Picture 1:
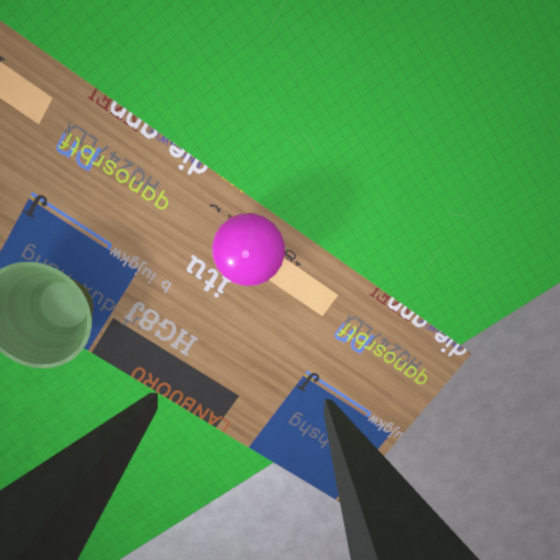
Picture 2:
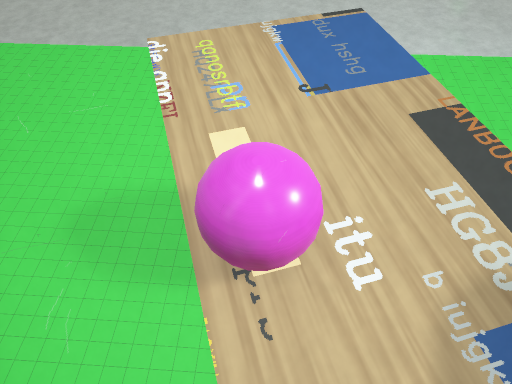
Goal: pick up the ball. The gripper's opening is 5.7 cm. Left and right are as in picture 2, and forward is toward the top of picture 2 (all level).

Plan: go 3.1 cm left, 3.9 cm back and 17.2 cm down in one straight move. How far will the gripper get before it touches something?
About 15.5 cm
